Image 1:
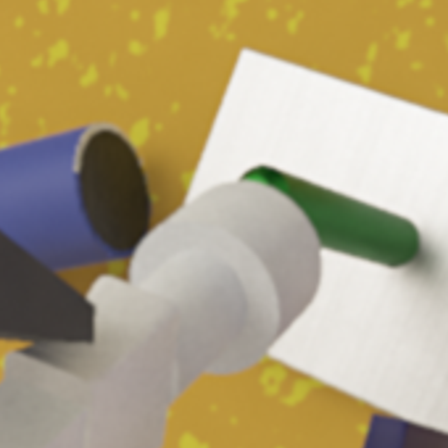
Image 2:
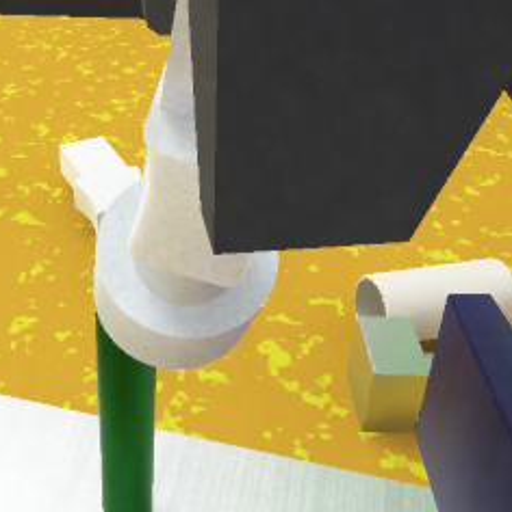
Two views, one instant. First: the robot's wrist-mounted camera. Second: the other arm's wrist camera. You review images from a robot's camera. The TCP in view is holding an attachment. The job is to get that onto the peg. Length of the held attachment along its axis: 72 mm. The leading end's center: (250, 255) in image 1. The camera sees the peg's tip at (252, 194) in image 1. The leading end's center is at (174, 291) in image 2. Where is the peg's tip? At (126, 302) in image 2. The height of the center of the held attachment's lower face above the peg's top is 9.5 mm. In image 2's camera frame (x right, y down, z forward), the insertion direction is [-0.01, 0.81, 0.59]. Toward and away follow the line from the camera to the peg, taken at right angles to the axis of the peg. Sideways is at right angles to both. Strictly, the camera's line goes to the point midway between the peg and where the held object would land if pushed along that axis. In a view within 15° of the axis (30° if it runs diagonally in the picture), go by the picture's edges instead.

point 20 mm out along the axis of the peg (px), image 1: (176, 169)
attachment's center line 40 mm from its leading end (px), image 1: (92, 401)
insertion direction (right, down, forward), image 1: [0.58, -0.02, 0.81]
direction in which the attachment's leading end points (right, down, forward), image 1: [0.52, -0.52, 0.68]
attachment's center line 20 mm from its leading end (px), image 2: (195, 226)
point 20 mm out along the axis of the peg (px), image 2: (125, 184)
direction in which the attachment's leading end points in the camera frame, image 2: [-0.08, 0.41, 0.91]
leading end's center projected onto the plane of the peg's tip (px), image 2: (172, 345)
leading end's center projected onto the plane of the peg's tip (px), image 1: (283, 263)

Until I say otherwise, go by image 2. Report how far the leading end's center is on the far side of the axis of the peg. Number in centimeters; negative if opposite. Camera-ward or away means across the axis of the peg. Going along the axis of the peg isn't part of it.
-0.89

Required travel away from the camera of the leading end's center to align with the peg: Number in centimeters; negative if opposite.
0.89

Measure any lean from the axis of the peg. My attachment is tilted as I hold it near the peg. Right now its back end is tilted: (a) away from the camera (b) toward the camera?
b

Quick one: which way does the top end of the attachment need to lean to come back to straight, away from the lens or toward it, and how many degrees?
Away from the lens, 30°

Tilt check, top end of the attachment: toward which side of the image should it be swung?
Left

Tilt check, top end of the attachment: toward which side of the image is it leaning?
Right
